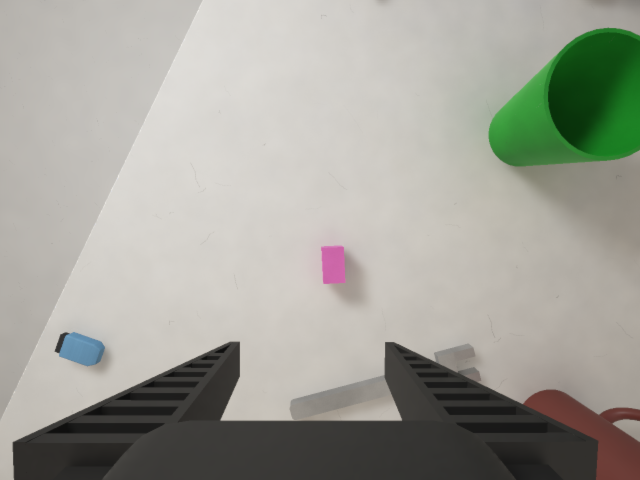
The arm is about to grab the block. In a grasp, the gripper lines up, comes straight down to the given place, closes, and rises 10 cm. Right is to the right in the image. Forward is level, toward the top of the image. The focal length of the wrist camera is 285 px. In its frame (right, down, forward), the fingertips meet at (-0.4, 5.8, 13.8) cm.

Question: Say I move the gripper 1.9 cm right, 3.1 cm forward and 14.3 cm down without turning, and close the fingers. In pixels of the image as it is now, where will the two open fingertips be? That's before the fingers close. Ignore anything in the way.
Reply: (297, 259) and (368, 260)

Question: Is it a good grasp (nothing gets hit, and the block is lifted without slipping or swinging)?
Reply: Yes.

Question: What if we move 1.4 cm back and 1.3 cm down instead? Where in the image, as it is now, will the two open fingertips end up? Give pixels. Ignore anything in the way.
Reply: (246, 372) and (378, 373)

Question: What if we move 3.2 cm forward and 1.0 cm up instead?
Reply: (233, 298) and (390, 300)

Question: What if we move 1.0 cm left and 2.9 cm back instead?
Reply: (218, 417) and (362, 417)

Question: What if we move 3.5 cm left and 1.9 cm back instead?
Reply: (167, 399) and (313, 399)

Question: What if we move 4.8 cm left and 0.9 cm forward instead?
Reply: (139, 340) and (286, 341)

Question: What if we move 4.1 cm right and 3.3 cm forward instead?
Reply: (324, 290) and (468, 292)

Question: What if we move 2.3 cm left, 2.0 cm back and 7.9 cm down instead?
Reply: (236, 336) and (328, 337)

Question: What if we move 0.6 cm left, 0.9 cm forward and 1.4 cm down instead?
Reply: (235, 329) and (366, 330)
